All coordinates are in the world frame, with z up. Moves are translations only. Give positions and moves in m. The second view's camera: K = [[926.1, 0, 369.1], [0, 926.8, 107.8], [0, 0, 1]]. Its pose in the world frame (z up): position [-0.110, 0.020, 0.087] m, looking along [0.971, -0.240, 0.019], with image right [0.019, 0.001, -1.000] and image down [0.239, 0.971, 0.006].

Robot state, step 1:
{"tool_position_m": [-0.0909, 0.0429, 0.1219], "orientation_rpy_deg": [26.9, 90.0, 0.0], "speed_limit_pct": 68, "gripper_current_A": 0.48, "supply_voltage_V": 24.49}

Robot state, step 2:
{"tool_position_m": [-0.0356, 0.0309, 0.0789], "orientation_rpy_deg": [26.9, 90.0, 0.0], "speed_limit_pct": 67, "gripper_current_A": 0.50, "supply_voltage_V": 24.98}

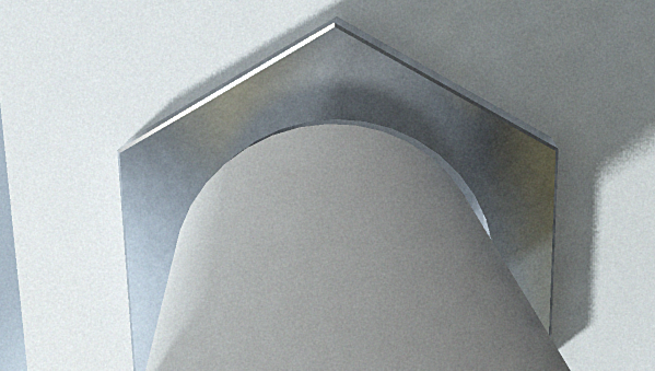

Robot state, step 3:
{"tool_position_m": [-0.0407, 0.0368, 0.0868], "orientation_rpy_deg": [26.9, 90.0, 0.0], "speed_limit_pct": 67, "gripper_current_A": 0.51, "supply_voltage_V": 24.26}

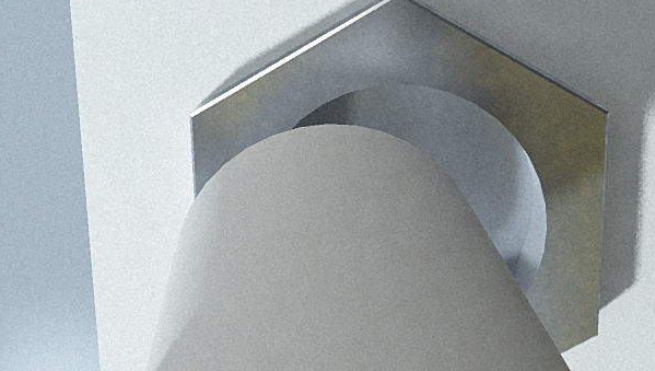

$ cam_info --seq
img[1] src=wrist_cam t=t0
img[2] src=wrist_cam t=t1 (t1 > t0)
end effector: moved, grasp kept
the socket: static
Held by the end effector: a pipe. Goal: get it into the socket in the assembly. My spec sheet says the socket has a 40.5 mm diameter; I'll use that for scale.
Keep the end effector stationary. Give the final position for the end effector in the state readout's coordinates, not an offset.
[-0.0407, 0.0368, 0.0868]
